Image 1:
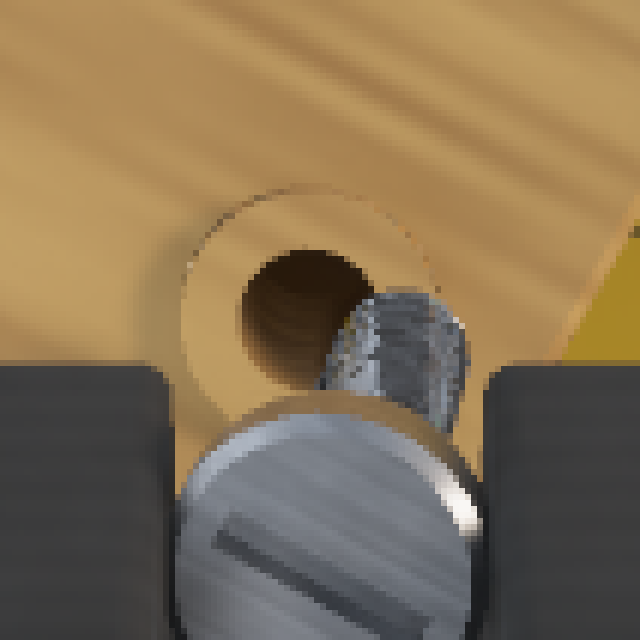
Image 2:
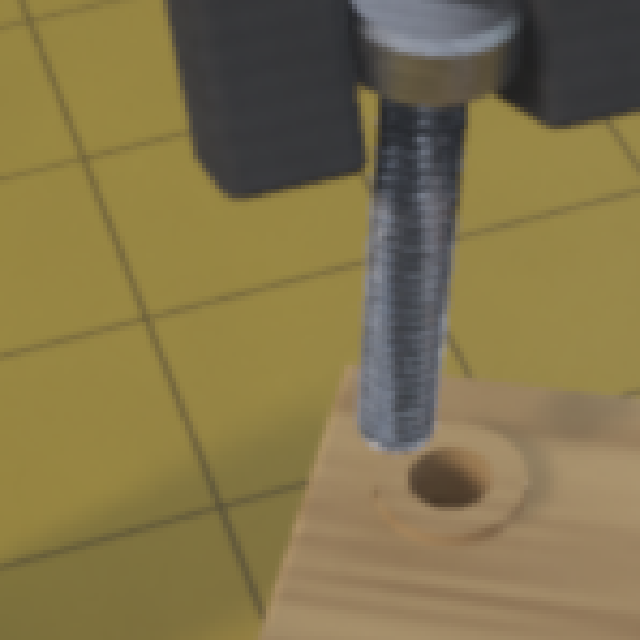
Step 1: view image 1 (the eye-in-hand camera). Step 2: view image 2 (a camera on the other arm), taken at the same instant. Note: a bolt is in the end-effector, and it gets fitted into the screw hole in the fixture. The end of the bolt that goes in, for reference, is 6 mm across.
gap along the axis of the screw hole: 6.5 mm
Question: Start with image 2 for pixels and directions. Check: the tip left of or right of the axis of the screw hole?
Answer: left
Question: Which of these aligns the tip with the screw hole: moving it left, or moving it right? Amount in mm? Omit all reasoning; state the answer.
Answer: right, 4.1 mm
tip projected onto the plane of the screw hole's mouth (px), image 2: [398, 489]
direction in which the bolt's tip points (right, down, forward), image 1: [0.10, -0.27, 0.96]
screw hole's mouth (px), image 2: [450, 477]
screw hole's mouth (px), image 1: [309, 320]
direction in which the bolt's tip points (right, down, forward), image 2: [-0.04, 0.60, 0.80]
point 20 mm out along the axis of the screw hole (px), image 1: [306, 423]
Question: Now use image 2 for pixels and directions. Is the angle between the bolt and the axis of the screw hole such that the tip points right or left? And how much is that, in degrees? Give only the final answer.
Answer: left, 5°
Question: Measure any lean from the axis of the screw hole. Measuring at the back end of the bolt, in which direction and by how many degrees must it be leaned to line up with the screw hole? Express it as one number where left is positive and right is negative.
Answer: +5°
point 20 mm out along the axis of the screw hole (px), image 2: [448, 276]
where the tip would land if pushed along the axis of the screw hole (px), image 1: [401, 322]
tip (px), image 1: [404, 353]
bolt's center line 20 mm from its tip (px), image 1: [363, 466]
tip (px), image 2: [395, 428]
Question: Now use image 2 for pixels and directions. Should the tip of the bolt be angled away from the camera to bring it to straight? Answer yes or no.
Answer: yes
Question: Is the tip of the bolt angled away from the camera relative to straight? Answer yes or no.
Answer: no
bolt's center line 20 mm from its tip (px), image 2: [414, 207]
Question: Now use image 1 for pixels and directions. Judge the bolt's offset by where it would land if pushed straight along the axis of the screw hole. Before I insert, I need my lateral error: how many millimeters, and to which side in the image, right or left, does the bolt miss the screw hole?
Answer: 4.2 mm, right
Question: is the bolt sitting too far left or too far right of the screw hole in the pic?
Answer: too far right
